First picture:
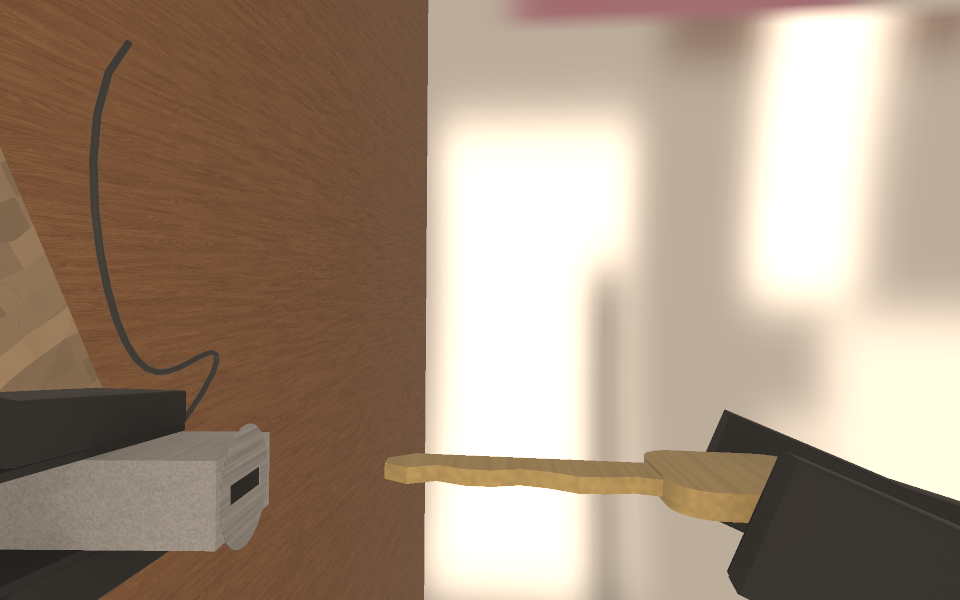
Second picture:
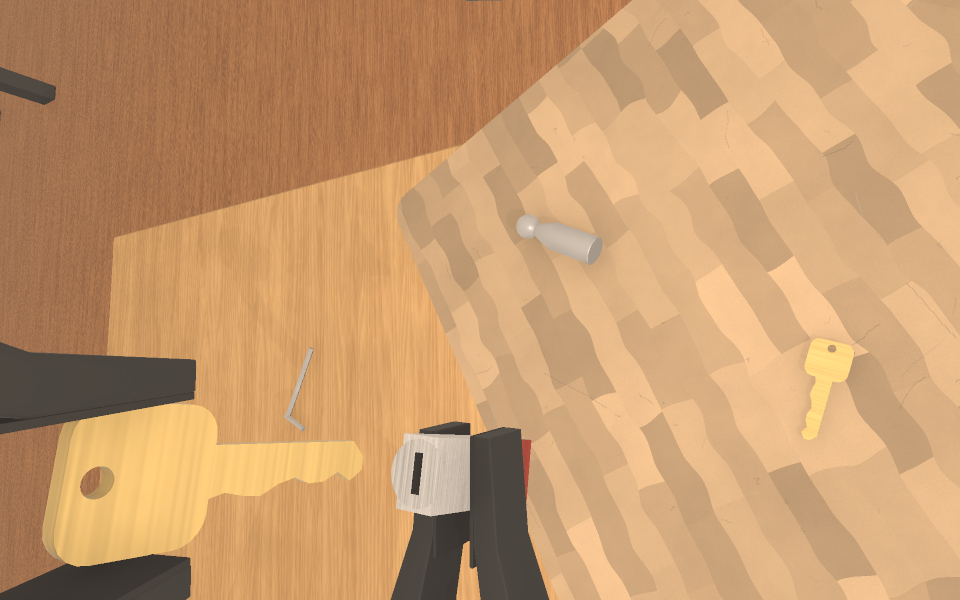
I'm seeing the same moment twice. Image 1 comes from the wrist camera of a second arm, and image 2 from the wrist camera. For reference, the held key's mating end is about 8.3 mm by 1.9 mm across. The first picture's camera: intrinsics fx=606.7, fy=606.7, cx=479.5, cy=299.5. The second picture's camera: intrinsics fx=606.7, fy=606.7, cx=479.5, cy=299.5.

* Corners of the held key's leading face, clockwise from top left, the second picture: (355, 454), (363, 456), (361, 469), (354, 468)
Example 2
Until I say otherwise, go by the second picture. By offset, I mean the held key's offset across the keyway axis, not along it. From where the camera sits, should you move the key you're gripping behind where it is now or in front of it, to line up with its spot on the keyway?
In front
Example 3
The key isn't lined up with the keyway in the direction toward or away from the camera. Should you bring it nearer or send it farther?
Nearer
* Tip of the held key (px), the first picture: (386, 467)
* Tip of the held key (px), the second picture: (358, 462)
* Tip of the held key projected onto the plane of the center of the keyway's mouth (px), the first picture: (253, 466)
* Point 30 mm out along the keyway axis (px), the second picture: (306, 479)
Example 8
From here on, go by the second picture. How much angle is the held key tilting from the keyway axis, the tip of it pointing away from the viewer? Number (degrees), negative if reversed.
1
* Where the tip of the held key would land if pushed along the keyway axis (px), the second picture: (412, 460)
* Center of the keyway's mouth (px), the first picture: (245, 484)
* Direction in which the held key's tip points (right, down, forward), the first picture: [-1.00, -0.03, 0.04]
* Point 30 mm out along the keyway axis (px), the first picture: (498, 486)
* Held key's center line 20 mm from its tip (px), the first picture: (550, 474)
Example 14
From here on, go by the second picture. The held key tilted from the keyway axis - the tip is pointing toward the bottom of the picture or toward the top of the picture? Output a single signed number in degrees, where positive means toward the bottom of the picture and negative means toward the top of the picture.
-2
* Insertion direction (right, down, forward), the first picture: [-1.00, 0.00, 0.01]
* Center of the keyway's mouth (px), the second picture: (417, 473)
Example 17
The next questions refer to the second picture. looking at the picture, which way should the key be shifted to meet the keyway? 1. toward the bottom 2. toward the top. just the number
1
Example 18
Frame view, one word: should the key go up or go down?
down
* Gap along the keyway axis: 16 mm
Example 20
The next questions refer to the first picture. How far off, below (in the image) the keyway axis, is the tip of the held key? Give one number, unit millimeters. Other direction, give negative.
-2
